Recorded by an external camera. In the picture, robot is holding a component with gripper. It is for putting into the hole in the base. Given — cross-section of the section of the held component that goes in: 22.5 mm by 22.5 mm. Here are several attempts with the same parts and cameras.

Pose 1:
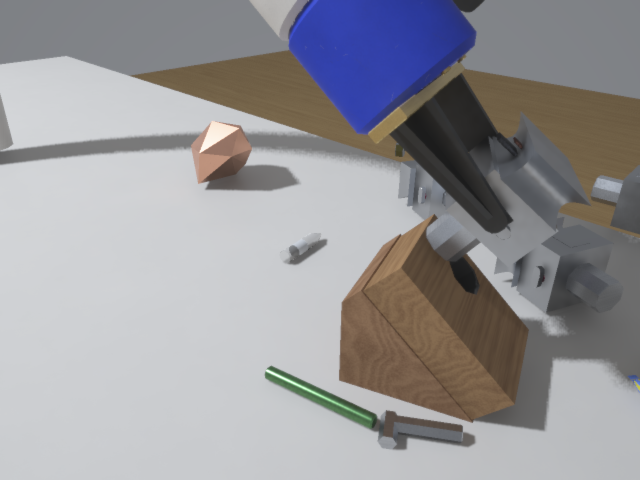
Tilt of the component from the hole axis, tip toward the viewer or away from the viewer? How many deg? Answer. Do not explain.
5.1° toward
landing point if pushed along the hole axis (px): (437, 247)

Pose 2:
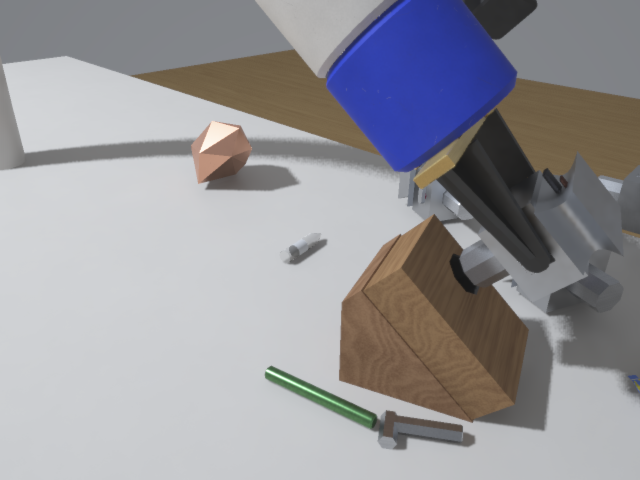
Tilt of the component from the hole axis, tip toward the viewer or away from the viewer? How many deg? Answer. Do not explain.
0.0°
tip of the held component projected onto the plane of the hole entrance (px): (464, 273)

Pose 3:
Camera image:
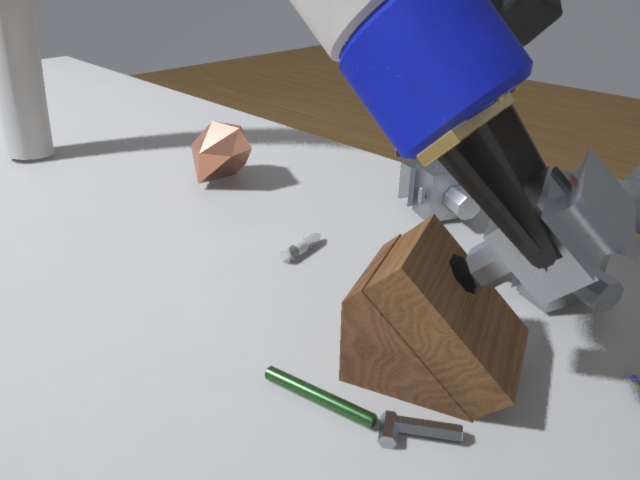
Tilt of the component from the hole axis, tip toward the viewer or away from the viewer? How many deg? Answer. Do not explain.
3.5° away
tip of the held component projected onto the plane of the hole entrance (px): (461, 279)

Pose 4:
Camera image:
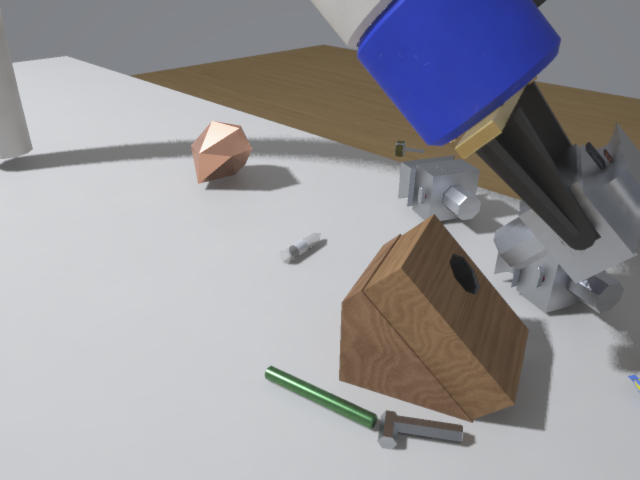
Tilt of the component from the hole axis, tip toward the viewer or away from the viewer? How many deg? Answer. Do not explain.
0.0°
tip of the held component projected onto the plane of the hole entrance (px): (464, 273)

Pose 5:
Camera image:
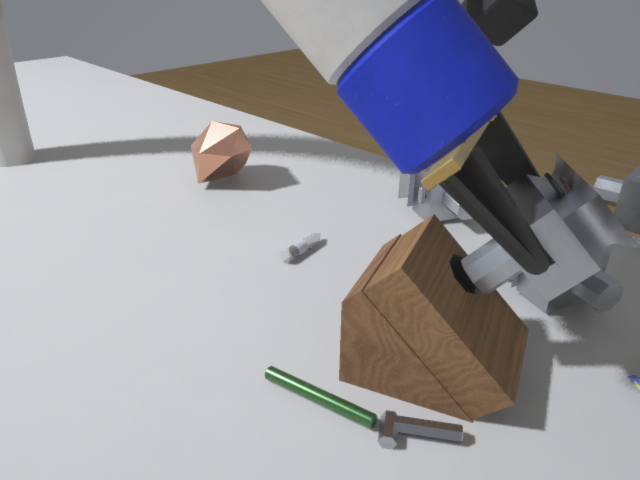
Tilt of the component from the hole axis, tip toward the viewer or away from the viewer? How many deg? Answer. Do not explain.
15.7° toward
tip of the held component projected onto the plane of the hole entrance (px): (468, 280)

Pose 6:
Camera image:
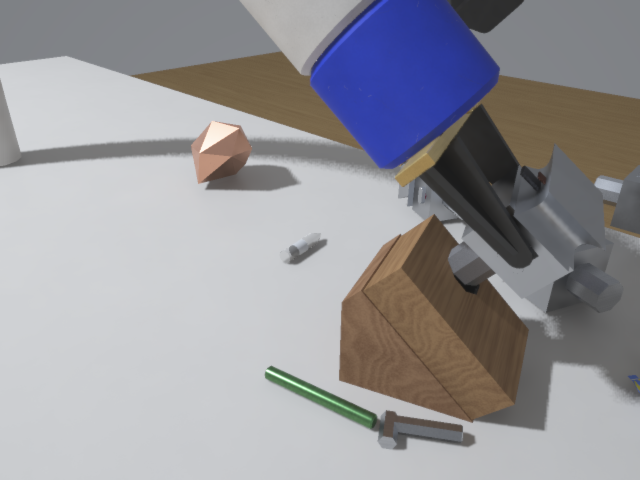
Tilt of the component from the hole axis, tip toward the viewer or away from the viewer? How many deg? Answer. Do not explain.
2.9° away
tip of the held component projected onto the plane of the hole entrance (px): (460, 269)

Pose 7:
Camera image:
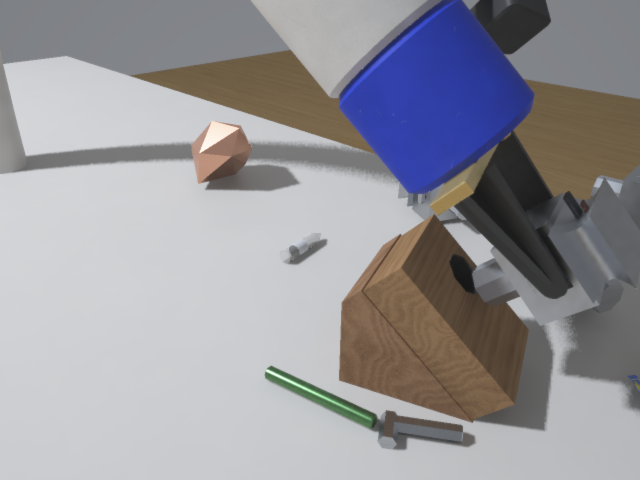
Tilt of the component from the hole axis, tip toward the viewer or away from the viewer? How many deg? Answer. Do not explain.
2.4° away
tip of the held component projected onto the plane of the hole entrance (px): (474, 292)

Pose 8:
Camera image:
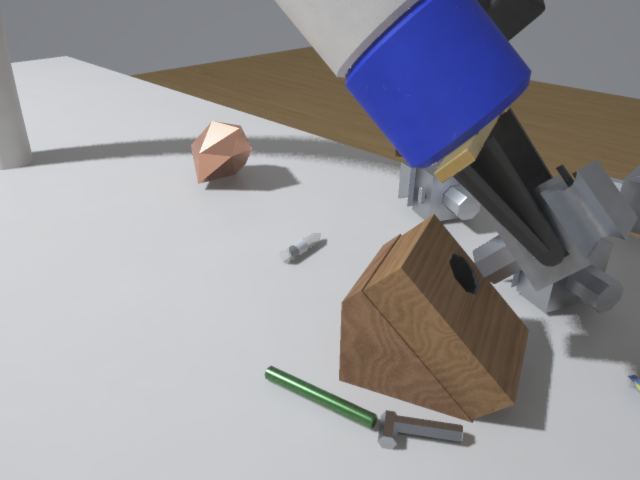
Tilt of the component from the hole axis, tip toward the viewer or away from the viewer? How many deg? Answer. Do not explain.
0.8° toward
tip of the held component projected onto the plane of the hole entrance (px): (473, 272)
